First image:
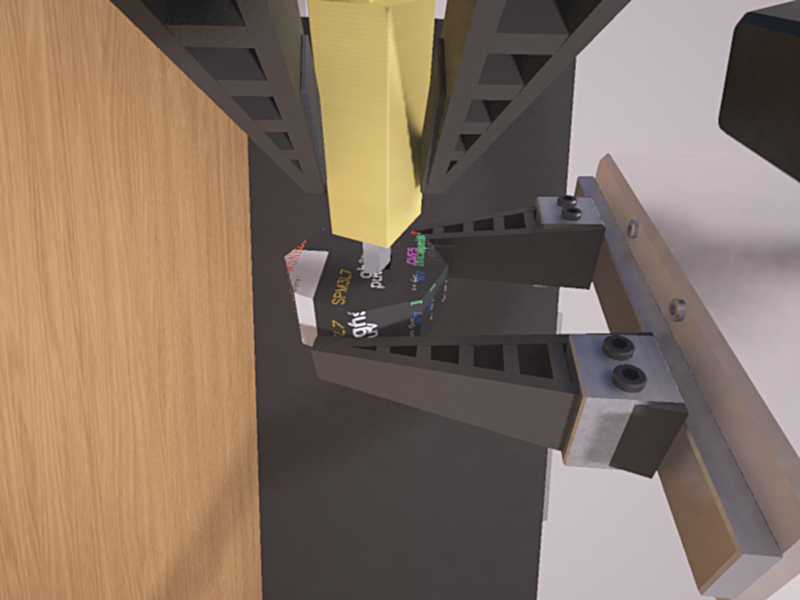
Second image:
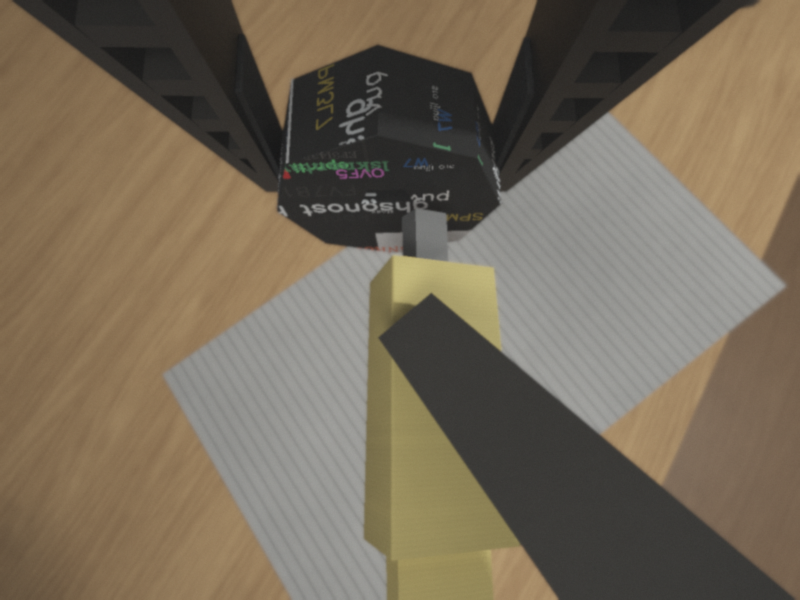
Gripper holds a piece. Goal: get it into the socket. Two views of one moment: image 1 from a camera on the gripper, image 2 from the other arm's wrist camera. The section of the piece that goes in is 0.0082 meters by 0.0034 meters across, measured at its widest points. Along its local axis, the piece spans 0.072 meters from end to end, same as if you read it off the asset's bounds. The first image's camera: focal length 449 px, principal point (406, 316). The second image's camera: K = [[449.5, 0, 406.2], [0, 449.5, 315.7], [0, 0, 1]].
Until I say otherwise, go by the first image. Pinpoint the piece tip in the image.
(378, 265)
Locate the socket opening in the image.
(382, 261)
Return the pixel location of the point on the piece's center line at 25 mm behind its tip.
(377, 161)
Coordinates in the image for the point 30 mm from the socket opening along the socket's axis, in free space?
(382, 143)
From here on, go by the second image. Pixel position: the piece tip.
(427, 215)
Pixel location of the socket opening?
(386, 196)
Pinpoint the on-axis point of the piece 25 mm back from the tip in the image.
(431, 355)
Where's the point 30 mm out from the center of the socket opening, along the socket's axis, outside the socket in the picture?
(388, 364)
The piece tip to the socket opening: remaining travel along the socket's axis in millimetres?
3.7 mm
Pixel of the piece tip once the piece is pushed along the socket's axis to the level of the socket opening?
(426, 196)
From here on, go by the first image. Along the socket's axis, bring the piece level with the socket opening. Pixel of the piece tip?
(378, 277)
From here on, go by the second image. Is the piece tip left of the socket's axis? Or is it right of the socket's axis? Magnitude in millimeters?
7.1 mm right
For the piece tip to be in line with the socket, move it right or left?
Left
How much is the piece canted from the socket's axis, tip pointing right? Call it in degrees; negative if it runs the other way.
0
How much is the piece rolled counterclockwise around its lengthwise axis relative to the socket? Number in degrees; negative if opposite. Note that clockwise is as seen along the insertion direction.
-21
